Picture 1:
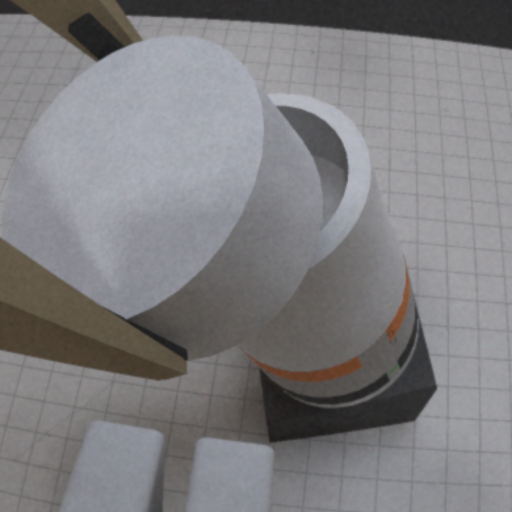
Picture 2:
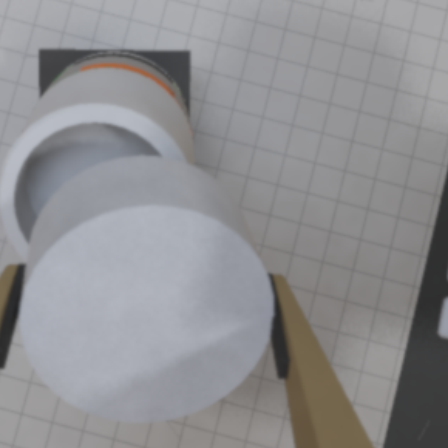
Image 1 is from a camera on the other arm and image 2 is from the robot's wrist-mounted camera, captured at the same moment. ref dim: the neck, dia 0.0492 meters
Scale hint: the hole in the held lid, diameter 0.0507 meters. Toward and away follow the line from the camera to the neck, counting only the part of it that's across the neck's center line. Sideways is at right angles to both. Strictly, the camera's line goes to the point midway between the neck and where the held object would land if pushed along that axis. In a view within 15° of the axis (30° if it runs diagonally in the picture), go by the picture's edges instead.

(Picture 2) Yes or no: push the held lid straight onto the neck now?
No. Swing the held lid's back end 5.9° to the left and 7.5° nearer to the camera, pivoting on its leading end. Move the held lid 0.0128 m to the left and 0.0103 m nearer to the camera. Then guide it straight on.
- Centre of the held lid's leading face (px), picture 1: (193, 226)
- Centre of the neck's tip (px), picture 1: (253, 180)
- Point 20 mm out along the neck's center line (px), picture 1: (220, 121)
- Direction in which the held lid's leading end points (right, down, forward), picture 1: [0.42, 0.39, 0.82]
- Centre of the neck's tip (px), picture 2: (95, 202)
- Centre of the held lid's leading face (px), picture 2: (140, 257)
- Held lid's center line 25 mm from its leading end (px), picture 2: (148, 318)
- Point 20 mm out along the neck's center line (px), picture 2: (88, 230)
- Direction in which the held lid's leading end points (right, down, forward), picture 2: [-0.09, -0.34, 0.94]
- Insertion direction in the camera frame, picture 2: [0.00, -0.20, 0.98]
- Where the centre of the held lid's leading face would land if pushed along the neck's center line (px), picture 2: (141, 248)
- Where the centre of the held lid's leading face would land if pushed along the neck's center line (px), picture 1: (204, 240)
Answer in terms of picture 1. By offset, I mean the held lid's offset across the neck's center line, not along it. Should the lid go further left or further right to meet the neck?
right
